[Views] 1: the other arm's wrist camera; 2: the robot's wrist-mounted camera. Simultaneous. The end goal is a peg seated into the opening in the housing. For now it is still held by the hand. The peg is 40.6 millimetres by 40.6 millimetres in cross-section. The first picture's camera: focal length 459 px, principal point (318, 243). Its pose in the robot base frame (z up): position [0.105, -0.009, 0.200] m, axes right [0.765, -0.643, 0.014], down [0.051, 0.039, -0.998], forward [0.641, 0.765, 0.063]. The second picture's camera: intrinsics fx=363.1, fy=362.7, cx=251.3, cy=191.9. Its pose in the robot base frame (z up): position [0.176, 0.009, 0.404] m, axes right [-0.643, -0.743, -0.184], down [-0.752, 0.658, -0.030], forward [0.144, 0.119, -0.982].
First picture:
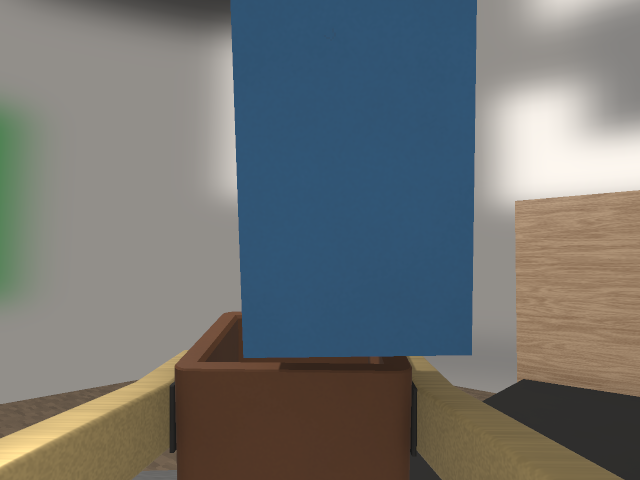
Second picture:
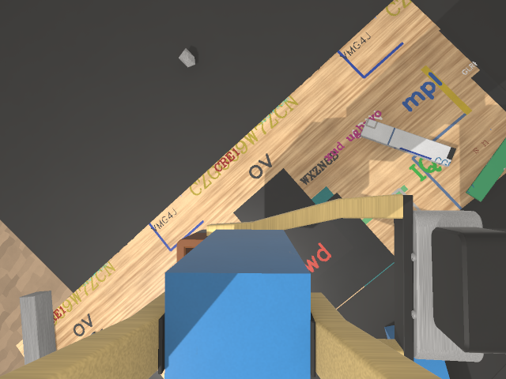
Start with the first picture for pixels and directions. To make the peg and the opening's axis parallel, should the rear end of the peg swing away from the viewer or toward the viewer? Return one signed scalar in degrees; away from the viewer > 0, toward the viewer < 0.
1

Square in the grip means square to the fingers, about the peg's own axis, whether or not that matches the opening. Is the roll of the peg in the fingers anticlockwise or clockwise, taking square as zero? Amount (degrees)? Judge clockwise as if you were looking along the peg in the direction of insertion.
0°

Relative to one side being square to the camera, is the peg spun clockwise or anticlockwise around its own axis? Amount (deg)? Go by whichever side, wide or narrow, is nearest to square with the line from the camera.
Anticlockwise, 3°

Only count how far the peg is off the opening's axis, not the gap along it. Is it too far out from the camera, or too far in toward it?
Too far in toward the camera, 20.5 mm.
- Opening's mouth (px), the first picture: (299, 335)
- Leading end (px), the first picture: (351, 325)
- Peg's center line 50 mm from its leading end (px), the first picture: (348, 93)
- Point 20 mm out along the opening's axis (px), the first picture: (299, 260)
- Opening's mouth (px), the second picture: (217, 281)
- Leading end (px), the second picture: (249, 263)
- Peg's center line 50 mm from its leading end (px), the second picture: (246, 284)
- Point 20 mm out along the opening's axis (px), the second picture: (213, 288)
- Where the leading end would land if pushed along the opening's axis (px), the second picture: (250, 260)
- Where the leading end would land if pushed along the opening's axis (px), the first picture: (350, 361)

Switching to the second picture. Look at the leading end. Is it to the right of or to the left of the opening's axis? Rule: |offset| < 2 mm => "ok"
Right
